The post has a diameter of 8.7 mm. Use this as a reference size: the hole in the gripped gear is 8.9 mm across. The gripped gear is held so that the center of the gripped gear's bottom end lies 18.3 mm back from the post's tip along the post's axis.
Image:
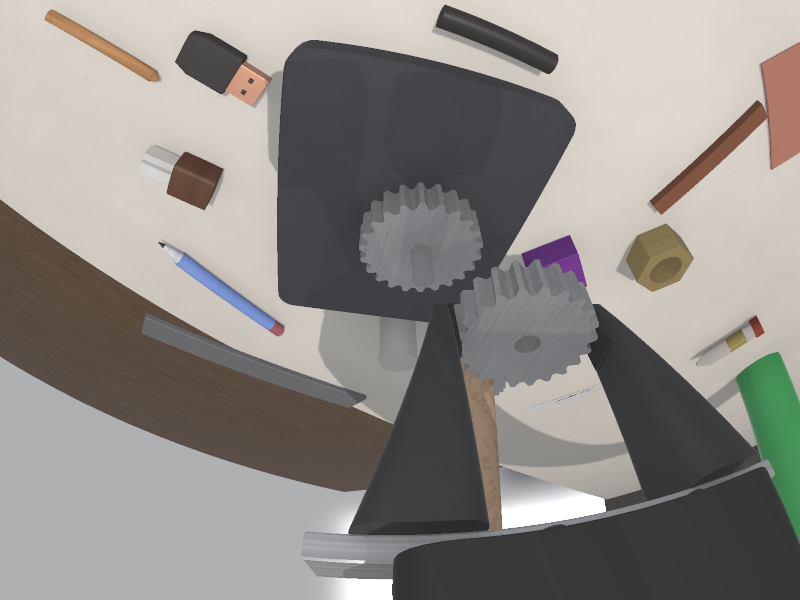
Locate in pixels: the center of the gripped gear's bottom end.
(521,315)
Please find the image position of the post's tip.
(423,279)
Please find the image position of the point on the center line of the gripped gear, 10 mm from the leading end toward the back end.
(526,337)
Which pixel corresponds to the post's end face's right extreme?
(434,277)
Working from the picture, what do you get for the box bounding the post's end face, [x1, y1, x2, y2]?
[411, 271, 435, 287]
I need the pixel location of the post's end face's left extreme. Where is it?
(411,281)
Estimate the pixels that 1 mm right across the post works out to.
2.7
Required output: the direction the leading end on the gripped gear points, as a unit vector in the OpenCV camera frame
[0.08, -0.69, 0.72]
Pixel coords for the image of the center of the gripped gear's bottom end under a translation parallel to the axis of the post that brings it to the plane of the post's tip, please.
(511,276)
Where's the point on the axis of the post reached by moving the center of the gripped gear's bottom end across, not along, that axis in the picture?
(426,320)
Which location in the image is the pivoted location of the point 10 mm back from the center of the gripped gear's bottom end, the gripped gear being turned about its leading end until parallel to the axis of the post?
(527,340)
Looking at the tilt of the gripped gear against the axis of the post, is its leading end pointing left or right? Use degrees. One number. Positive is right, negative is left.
+2.3
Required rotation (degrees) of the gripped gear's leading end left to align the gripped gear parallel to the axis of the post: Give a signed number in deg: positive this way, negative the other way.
+2.3
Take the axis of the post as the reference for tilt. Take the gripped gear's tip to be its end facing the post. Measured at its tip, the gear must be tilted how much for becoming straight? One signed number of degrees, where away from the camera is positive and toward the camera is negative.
-9.6°
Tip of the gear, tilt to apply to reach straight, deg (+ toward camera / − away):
9.6°
